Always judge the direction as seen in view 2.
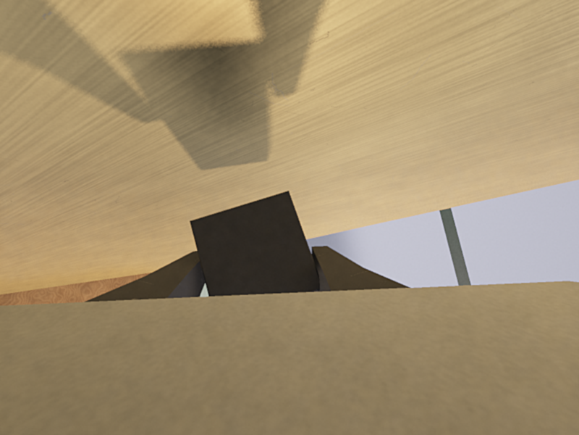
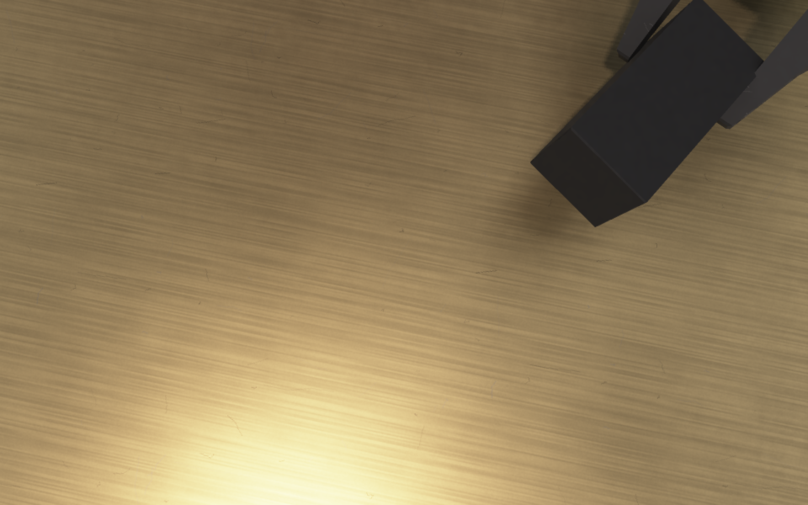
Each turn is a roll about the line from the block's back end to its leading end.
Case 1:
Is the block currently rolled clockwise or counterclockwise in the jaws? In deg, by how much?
16° clockwise
